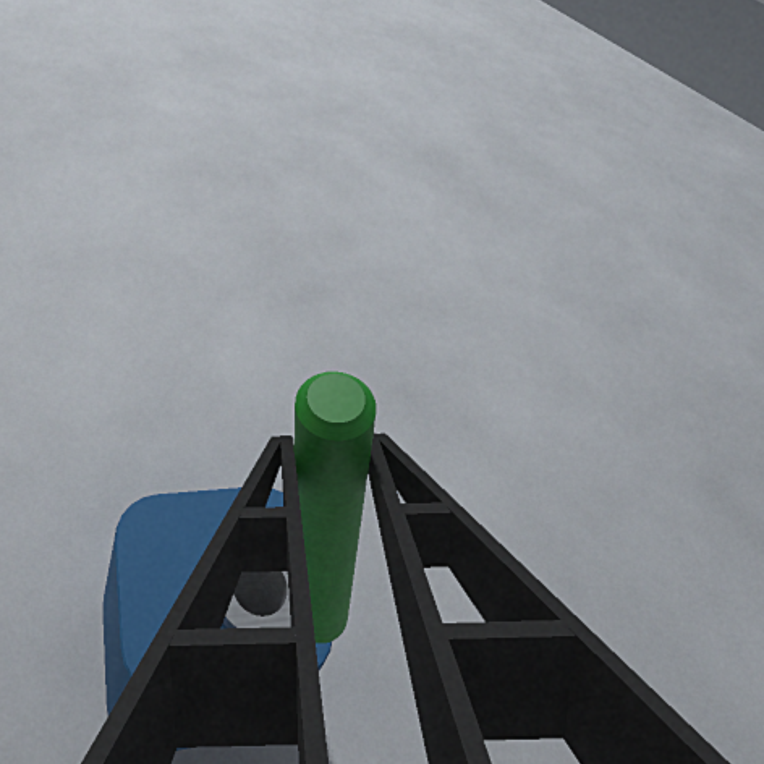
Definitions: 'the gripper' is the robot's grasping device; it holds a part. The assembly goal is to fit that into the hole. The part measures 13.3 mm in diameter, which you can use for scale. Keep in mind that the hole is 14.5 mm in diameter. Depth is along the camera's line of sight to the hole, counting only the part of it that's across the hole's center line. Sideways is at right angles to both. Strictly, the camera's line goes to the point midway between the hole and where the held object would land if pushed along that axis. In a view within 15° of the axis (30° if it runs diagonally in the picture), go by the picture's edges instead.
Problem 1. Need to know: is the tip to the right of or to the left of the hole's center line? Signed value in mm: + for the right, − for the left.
+15.5
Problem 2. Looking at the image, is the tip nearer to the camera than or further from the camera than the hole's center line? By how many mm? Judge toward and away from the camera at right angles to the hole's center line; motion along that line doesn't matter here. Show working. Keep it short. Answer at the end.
Tip at (319, 615), hole at (260, 586)
Gap along the axis ≈ 12.2 mm
Pushed straight in, it lands at (306, 637)
Its miss has a component of 14.8 px nearer to the camera
Scale that way ≈ 3.95 px/mm
Offset = 14.8 / 3.95 = 3.7 mm
Answer: 3.7 mm nearer
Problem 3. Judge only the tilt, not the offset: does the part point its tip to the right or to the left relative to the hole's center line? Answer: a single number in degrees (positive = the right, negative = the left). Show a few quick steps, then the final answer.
Tip at (319, 615)
50 mm back along its center line: (327, 507)
If it were straight, that would be at (385, 504)
The difference has a component of 50.7 px to the left
At about 5.47 px/mm, that's 50.7 / 5.47 = 9.3 mm
Its tail end leans asin(9.3 / 50) = 11° that way, so its tip points to the right
Answer: +11
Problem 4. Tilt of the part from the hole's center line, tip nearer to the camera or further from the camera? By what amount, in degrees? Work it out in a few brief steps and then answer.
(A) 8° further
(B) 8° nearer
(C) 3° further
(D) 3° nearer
Tip at (319, 615)
50 mm back along its center line: (327, 507)
If it were straight, that would be at (385, 504)
The difference has a component of 29.9 px nearer to the camera
At about 4.44 px/mm, that's 29.9 / 4.44 = 6.7 mm
Its tail end leans asin(6.7 / 50) = 8° that way, so its tip points further from the camera
Answer: A
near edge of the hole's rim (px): (245, 610)
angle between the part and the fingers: 67°
